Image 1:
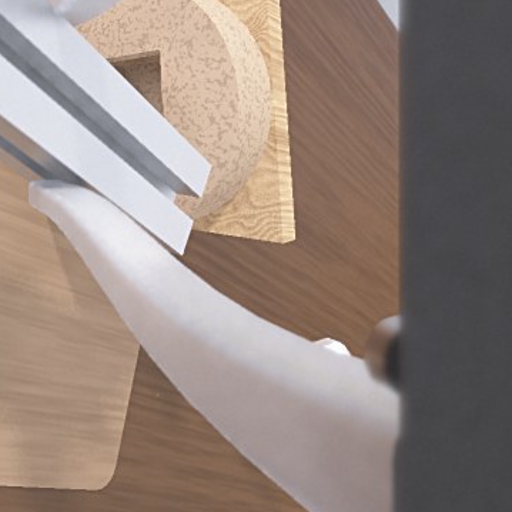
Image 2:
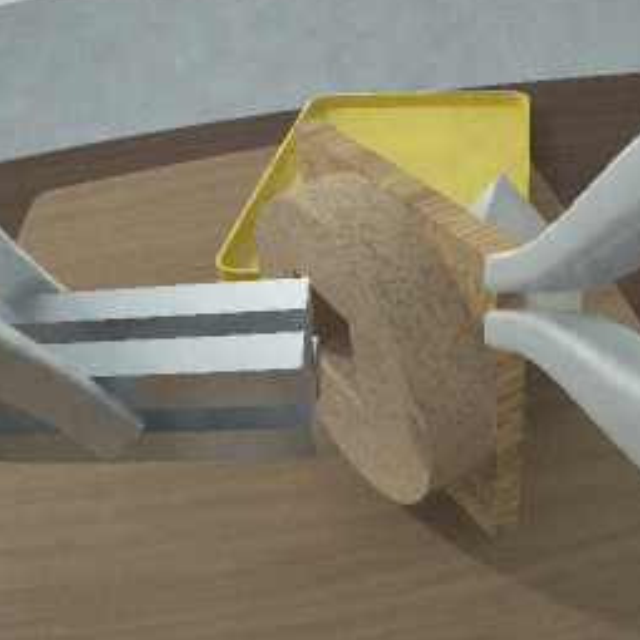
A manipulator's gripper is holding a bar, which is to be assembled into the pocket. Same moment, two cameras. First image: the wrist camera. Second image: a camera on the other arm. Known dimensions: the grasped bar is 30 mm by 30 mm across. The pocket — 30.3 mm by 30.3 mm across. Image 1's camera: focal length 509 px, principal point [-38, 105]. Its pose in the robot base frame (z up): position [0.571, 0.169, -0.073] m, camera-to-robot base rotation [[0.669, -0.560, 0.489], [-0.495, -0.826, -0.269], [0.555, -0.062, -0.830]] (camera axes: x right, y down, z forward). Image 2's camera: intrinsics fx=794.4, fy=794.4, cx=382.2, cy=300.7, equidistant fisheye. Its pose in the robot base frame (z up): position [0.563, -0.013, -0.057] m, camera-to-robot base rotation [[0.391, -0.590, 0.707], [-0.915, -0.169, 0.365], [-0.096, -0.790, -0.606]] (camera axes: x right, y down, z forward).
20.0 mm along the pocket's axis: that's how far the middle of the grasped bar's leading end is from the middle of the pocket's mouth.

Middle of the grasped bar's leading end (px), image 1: [154, 201]
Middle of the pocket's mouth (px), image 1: [125, 97]
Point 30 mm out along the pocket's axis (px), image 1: [71, 97]
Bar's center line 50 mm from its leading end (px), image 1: [62, 124]
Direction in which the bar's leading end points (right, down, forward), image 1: [0.70, 0.53, 0.48]
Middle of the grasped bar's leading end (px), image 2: [312, 367]
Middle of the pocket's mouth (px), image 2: [326, 337]
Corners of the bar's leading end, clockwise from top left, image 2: [308, 277], [321, 367], [317, 458], [301, 367]
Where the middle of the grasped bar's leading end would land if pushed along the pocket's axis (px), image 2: [384, 332]
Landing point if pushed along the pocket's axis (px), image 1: [189, 195]

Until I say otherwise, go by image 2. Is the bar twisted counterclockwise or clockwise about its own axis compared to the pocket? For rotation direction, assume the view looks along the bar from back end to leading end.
Clockwise

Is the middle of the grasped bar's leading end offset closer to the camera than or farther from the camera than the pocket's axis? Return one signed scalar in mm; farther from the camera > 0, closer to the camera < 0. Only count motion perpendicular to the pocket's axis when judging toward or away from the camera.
-44

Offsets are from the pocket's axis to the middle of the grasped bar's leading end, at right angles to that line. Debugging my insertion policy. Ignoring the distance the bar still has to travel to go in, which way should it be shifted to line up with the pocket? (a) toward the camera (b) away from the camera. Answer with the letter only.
b

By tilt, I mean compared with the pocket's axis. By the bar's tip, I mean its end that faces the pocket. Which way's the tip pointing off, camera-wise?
Toward the camera.

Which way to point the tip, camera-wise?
Away from the camera.

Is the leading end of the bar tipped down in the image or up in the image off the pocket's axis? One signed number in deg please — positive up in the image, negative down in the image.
-22.5

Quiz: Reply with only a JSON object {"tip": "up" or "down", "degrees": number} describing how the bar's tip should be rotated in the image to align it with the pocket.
{"tip": "up", "degrees": 22.5}

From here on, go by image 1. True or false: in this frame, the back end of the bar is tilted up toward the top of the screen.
True

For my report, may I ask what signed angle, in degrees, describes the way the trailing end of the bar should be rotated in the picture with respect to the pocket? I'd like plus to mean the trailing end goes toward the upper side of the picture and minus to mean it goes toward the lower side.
-31.4°
